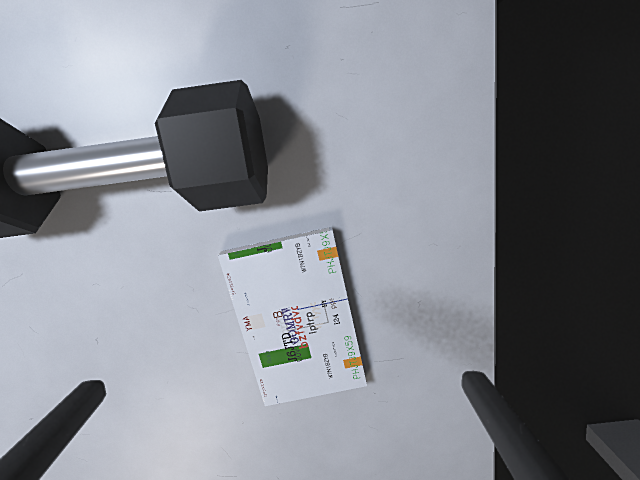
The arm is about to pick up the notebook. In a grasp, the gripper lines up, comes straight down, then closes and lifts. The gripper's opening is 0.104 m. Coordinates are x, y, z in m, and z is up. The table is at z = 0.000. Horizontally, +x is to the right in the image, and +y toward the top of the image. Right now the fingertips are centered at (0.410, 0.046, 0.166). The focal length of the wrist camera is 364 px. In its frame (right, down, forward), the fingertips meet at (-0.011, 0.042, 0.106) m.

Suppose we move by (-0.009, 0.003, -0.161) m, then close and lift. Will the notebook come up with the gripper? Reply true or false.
false

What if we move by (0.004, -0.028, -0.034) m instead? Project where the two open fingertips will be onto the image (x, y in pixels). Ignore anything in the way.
(173, 392) and (432, 386)

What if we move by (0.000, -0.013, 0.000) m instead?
(112, 425) and (457, 417)

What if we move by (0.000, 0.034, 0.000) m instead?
(85, 278) and (474, 269)

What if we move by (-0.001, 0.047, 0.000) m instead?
(72, 233) and (475, 223)
